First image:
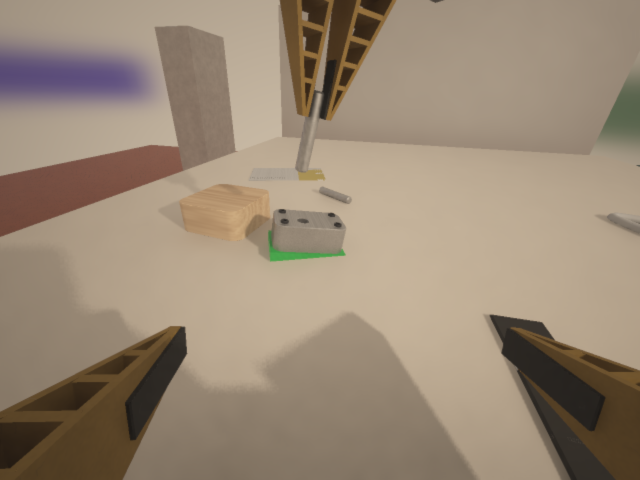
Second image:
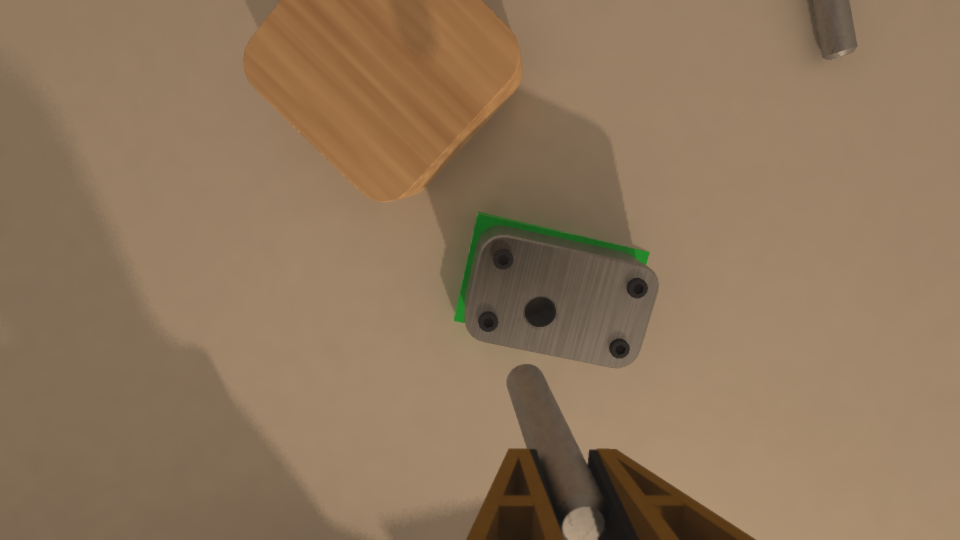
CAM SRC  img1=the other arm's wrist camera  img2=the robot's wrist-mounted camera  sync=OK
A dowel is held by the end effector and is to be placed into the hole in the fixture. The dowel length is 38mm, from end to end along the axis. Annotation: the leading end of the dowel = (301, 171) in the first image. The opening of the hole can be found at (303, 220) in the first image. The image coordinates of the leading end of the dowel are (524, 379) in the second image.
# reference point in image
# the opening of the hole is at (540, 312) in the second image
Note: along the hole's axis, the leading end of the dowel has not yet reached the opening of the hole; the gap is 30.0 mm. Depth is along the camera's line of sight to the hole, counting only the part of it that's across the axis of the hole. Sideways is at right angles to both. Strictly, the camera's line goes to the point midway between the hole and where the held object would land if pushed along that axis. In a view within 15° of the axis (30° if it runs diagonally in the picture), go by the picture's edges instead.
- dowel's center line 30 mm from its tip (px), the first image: (314, 109)
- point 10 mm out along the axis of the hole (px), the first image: (305, 204)
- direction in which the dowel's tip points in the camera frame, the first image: [-0.22, 0.87, 0.44]
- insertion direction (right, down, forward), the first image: [-0.15, 0.88, 0.44]
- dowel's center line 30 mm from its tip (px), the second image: (565, 481)
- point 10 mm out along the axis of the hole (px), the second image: (547, 326)
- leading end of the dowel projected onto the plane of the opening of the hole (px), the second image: (510, 326)
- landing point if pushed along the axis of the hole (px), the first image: (293, 223)
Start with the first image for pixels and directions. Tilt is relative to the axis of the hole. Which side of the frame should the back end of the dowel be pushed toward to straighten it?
Left
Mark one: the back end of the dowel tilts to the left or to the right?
right
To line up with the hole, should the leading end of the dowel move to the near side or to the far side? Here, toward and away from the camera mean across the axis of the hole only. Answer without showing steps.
far side
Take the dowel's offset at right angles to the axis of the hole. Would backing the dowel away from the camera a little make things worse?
No
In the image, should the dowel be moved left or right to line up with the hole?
Right
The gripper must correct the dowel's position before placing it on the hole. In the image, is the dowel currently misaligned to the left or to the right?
To the left
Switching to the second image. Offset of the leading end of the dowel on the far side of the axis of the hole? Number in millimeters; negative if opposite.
0.6
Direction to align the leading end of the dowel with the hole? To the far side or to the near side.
near side
